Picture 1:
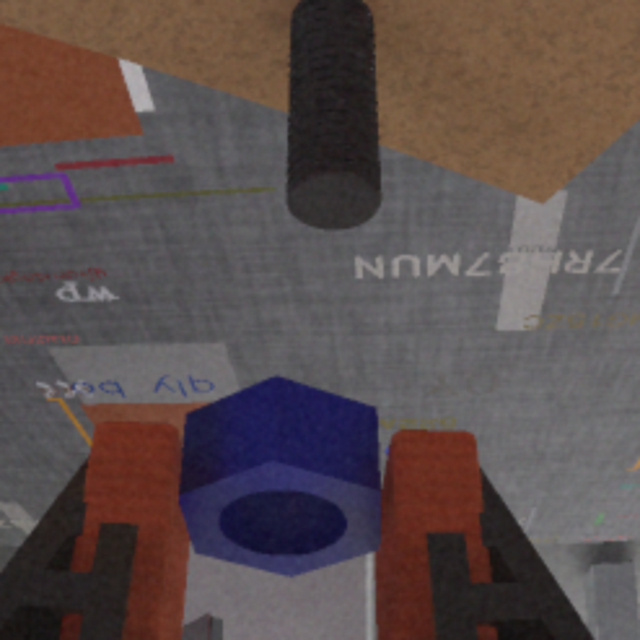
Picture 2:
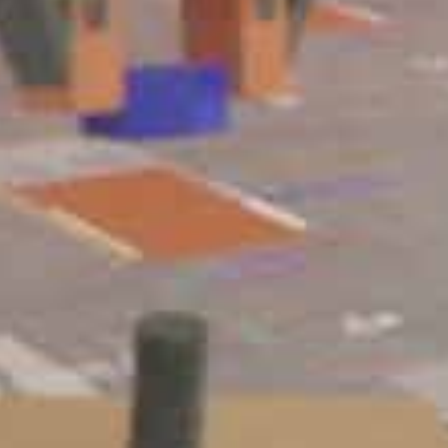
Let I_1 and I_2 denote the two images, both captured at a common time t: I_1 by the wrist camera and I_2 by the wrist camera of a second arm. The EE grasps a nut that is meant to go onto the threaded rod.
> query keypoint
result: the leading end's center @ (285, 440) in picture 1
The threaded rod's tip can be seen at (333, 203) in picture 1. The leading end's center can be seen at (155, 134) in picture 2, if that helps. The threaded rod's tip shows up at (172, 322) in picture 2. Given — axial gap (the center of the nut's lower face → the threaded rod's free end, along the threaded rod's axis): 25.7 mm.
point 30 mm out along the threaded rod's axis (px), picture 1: (332, 488)
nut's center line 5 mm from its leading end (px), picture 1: (283, 488)
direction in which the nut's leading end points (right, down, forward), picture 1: [0.03, -0.74, 0.67]
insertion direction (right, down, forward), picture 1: [0.03, -0.87, 0.49]
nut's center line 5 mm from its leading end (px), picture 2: (153, 95)
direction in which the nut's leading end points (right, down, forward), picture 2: [0.05, 1.00, -0.01]
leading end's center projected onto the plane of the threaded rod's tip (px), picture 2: (143, 327)
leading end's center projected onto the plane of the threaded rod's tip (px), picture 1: (292, 203)
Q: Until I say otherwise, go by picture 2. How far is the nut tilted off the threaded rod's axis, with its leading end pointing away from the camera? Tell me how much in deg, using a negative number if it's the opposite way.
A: -11
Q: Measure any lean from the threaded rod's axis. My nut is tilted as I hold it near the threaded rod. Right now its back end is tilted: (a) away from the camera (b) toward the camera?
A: a
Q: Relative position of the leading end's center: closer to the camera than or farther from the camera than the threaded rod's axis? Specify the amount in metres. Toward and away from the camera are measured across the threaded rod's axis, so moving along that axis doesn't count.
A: closer, 0.0021 m
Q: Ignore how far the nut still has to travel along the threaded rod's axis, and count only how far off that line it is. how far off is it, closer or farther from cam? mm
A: closer, 2.1 mm
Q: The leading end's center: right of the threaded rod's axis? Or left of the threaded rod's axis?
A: left
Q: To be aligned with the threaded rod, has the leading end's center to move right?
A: yes
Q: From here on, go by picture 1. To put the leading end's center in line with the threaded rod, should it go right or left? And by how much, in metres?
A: right, 0.0042 m
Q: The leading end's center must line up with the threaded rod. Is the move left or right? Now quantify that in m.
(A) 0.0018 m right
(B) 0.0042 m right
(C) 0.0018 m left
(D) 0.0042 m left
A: B
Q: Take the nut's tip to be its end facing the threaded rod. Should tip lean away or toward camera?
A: toward
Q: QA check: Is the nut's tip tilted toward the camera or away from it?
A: The tip is tilted 13° away from the camera.
